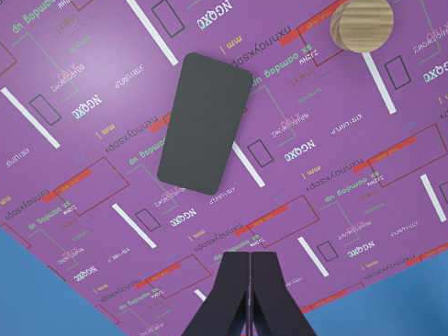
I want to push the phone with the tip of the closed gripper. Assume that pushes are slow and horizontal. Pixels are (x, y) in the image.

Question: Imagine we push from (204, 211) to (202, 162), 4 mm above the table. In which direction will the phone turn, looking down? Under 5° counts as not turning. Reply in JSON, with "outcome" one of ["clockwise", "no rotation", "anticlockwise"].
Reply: {"outcome": "no rotation"}

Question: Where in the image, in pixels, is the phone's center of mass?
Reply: (202, 129)

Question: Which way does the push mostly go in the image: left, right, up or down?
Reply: up
